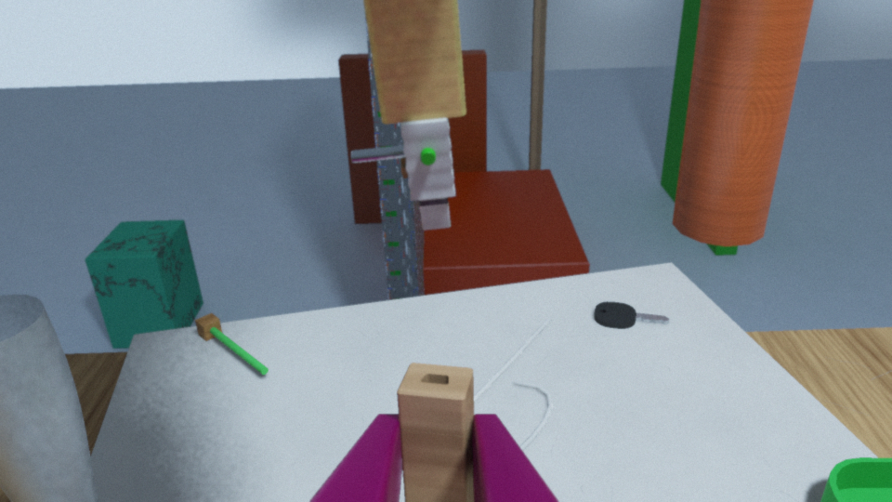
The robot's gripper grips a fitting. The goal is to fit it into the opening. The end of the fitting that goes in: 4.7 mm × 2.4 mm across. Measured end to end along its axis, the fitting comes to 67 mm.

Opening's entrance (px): (435, 378)
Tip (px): (436, 225)
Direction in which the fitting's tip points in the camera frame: [0.09, 0.81, 0.58]
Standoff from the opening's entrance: 30 mm
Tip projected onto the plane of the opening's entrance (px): (442, 373)
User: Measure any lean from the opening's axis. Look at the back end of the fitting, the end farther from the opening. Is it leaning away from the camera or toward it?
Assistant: Toward it
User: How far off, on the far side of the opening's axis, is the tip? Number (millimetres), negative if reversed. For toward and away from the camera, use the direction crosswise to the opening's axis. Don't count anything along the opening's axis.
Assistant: +2
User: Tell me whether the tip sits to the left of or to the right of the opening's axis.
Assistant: Right
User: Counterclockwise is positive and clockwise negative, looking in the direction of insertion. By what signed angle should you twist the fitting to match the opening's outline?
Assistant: -14°
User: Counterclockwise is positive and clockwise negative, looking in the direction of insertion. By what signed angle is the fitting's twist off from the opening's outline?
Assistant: +14°
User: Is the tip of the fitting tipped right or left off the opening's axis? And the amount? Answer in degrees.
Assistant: Right, 4°
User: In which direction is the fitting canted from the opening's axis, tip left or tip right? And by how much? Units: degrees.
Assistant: Right, 4°
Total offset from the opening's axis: 2 mm
